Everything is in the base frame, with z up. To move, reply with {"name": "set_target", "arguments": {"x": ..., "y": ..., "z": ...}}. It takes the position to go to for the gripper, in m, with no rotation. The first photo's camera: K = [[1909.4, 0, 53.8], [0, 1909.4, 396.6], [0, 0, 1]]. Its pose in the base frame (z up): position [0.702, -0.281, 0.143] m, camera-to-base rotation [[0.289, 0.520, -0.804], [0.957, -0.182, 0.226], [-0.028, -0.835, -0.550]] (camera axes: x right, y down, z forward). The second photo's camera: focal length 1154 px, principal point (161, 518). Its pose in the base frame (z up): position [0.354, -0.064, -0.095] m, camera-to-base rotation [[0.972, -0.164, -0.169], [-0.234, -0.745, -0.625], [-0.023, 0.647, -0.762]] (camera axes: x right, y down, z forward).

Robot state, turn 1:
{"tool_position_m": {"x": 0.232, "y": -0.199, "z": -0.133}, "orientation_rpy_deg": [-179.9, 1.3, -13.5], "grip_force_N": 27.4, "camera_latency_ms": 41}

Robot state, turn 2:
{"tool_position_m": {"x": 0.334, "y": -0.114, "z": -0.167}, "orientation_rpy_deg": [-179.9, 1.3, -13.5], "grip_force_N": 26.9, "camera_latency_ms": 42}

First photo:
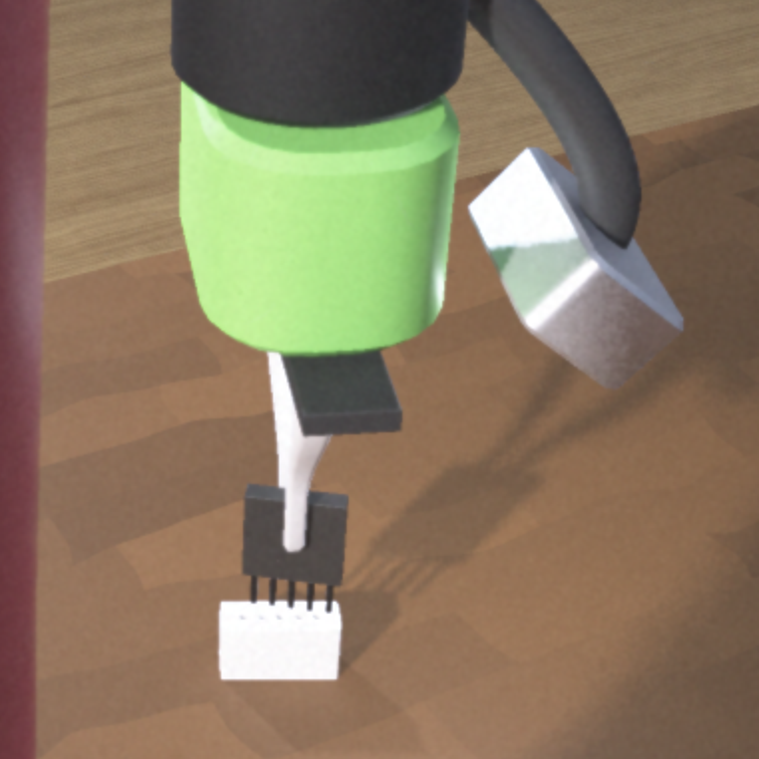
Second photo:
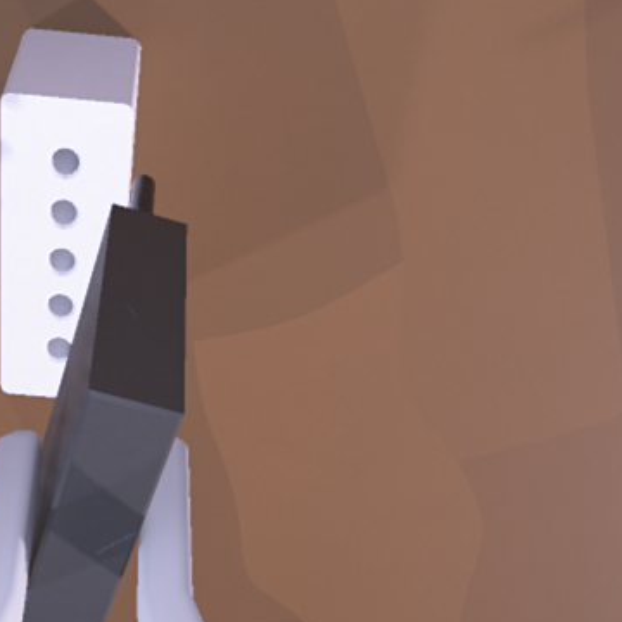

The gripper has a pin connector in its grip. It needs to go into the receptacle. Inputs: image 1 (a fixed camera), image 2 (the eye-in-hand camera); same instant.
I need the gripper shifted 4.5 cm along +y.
{"name": "set_target", "arguments": {"x": 0.334, "y": -0.069, "z": -0.167}}
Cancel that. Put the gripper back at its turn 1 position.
{"name": "set_target", "arguments": {"x": 0.232, "y": -0.199, "z": -0.133}}
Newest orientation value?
[-179.9, 1.3, -13.5]
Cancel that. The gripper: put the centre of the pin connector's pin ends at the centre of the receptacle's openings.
{"name": "set_target", "arguments": {"x": 0.328, "y": -0.114, "z": -0.175}}
